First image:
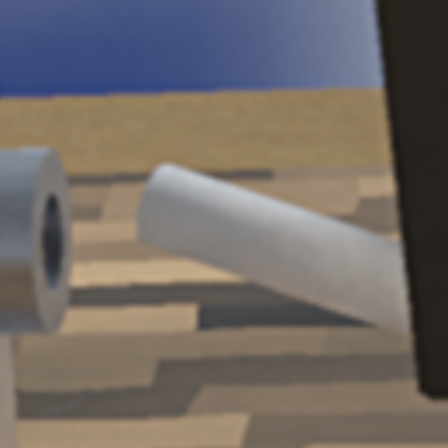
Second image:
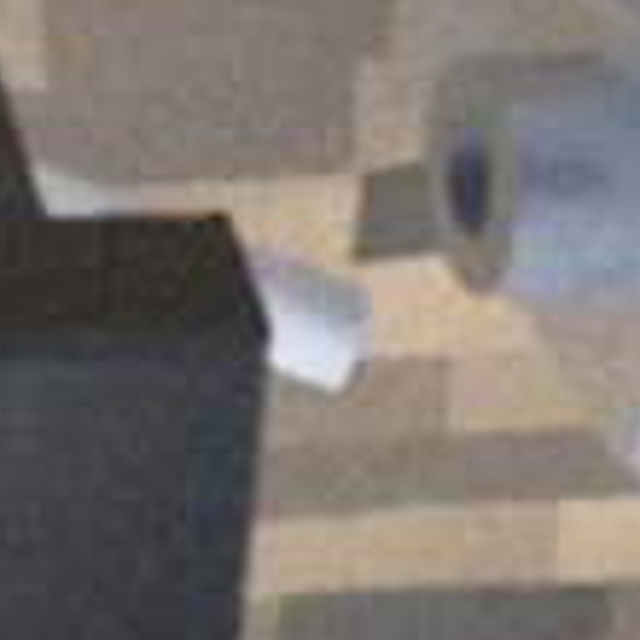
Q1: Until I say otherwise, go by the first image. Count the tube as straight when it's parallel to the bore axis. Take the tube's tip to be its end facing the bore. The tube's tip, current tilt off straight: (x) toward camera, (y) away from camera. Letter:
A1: y
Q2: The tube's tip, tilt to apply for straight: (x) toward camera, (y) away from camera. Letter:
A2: x
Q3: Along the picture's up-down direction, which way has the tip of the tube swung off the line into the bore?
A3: Upward
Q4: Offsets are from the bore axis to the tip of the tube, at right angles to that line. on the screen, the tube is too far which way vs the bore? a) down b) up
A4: b
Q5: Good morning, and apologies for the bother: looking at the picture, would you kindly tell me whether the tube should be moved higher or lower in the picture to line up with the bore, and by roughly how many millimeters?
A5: Lower, by 5 mm
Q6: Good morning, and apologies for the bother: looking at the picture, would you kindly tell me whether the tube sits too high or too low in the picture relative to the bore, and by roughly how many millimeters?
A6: Too high, by 5 mm
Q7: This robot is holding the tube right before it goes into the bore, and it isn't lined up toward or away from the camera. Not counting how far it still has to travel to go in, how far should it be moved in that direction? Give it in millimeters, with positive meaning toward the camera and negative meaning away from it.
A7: +21 mm
